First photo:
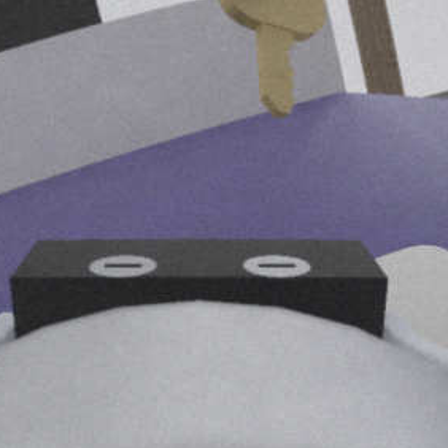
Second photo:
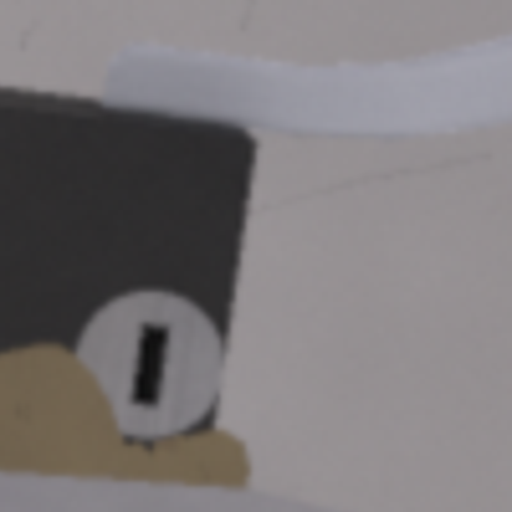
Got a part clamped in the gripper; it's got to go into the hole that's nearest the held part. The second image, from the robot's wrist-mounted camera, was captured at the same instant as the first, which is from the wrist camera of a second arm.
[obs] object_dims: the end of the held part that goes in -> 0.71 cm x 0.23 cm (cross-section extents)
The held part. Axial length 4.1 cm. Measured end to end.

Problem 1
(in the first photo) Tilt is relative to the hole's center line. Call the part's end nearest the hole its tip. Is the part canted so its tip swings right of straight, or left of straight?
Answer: Right
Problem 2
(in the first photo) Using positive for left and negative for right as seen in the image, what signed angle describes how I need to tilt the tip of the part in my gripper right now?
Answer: 5°
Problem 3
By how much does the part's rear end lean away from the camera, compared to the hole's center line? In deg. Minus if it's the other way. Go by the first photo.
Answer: 33
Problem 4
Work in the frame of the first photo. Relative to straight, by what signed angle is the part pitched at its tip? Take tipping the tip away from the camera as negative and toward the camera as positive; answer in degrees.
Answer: +33°
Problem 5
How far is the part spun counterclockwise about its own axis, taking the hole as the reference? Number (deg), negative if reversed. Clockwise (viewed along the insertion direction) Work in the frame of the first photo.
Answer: 27
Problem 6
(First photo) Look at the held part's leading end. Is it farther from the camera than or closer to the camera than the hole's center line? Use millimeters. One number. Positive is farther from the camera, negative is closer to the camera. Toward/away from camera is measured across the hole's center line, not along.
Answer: -4.3
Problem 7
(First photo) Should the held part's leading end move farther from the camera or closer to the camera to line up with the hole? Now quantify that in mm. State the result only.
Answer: farther, 4.3 mm
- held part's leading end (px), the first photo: (281, 115)
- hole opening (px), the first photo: (276, 266)
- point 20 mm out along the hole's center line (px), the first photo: (280, 164)
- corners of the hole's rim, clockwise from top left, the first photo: (257, 263), (294, 264), (296, 268), (258, 268)
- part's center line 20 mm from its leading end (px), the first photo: (274, 22)
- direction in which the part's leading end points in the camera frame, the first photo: [0.02, 0.98, -0.21]
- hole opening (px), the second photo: (150, 365)
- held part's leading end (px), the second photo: (234, 458)
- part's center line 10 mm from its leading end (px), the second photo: (173, 480)
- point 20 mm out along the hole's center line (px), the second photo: (169, 416)
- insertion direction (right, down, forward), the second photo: [-0.01, -0.23, 0.97]
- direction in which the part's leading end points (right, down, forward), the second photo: [0.54, -0.14, 0.83]
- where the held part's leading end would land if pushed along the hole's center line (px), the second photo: (197, 377)
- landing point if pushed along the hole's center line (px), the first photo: (276, 273)
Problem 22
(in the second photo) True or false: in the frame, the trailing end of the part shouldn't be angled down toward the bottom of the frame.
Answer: False
